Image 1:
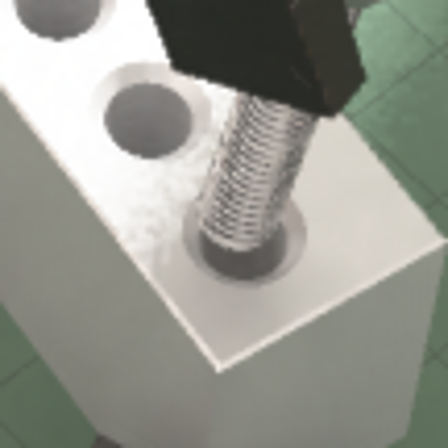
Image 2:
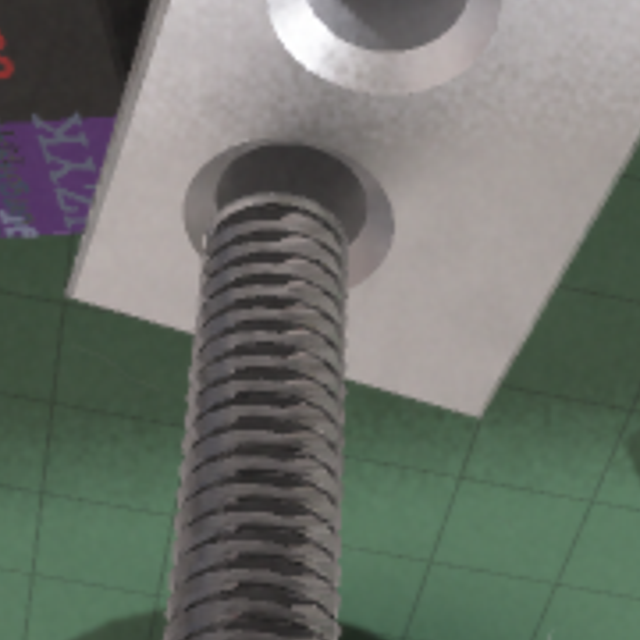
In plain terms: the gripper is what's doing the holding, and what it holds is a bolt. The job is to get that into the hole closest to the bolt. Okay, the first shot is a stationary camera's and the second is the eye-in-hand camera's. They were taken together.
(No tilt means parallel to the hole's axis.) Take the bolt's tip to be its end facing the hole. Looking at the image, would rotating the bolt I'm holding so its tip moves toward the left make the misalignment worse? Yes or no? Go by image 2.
Yes

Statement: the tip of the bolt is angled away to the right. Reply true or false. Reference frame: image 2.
false

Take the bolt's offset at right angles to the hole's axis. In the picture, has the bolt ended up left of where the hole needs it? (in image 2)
Yes

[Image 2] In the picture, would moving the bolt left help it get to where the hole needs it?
No

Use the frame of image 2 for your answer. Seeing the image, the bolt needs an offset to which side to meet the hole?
The right

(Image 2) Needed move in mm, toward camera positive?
-1.0 mm

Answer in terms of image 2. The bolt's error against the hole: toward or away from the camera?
Toward

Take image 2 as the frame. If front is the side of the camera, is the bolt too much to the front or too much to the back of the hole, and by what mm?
Too much to the front, 1.0 mm.

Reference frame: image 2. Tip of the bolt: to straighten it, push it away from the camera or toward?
Away

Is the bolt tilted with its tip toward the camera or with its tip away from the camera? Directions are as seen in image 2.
It's tilted 5.4° with its tip toward the camera.

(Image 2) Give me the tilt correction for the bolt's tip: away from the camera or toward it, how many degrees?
Away from the camera, 5.4°
